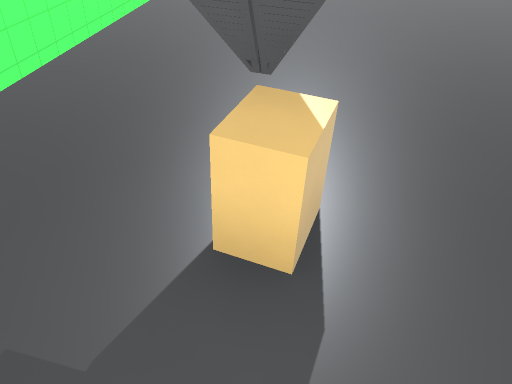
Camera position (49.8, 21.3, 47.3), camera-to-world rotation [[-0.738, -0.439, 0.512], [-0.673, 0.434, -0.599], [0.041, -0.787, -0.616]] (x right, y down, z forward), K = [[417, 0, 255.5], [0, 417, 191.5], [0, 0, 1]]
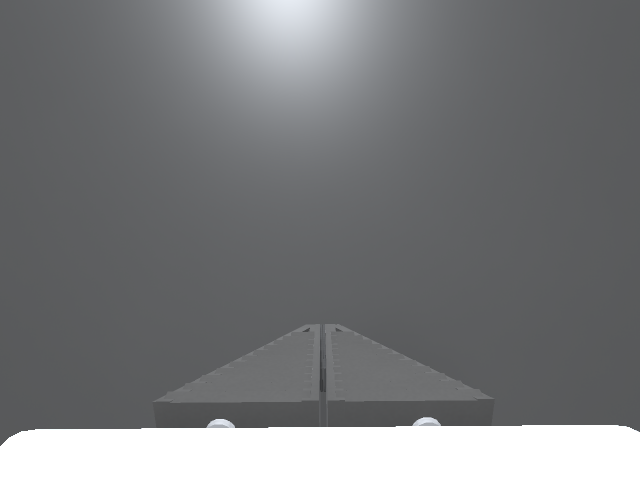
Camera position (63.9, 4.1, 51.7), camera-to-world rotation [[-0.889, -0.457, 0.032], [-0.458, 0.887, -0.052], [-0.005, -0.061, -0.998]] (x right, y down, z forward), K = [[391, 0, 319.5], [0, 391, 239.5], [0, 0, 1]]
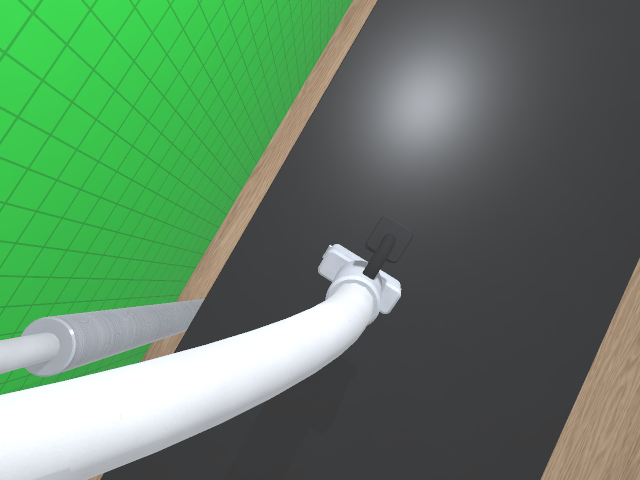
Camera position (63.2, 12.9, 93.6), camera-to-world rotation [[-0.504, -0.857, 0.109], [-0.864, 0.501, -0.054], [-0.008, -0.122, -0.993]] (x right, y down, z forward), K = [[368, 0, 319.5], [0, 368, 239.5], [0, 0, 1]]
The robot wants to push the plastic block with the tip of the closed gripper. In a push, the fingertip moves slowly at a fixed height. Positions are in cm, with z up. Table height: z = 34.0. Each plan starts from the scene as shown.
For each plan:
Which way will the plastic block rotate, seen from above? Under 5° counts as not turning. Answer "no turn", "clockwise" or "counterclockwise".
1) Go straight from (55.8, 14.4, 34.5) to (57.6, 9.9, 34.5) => counterclockwise
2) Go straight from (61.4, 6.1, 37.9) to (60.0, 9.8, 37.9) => counterclockwise
